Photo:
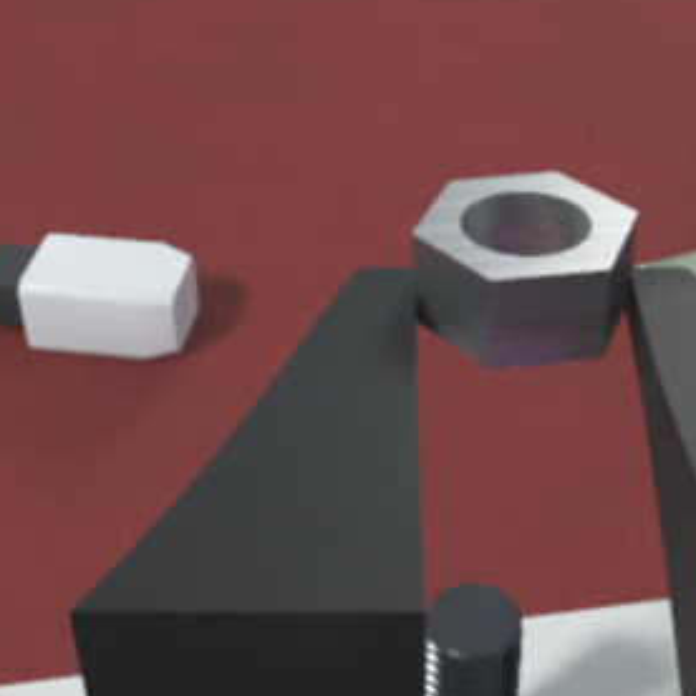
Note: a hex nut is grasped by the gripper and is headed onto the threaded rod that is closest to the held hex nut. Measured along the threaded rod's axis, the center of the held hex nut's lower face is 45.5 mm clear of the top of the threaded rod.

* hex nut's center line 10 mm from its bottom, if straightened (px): (527, 229)
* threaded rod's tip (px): (473, 618)
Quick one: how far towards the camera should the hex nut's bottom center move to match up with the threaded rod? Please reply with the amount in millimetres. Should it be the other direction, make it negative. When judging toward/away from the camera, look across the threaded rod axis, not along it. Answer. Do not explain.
0.8
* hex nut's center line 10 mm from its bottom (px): (525, 224)
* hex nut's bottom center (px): (522, 311)
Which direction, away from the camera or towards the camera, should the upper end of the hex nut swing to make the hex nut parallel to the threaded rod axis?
towards
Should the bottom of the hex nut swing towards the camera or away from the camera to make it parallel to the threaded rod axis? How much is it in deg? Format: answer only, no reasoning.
away, 5°
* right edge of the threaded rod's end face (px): (522, 622)
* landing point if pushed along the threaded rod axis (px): (503, 615)
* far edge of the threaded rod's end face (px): (476, 581)
